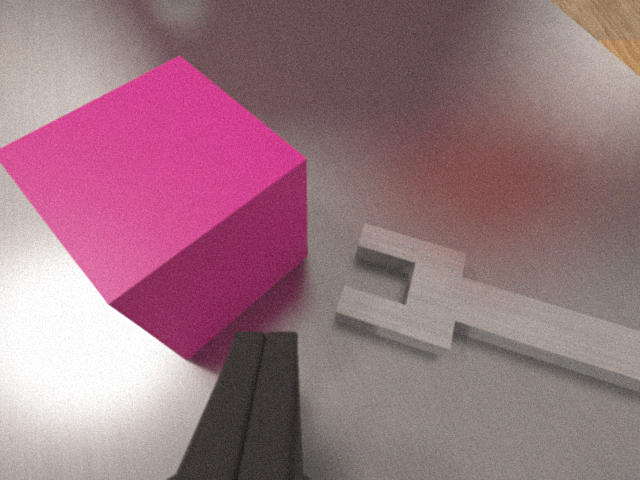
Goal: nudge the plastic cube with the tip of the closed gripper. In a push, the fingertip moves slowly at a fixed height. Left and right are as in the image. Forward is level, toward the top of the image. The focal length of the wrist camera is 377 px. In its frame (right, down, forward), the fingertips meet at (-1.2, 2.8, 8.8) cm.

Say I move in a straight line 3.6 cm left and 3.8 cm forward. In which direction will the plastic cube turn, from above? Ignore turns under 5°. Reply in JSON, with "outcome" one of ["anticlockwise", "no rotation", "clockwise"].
{"outcome": "clockwise"}

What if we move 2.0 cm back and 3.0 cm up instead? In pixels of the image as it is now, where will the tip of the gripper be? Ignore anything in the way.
(238, 460)

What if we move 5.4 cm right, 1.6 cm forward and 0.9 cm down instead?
(469, 306)

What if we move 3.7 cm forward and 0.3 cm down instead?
(277, 229)
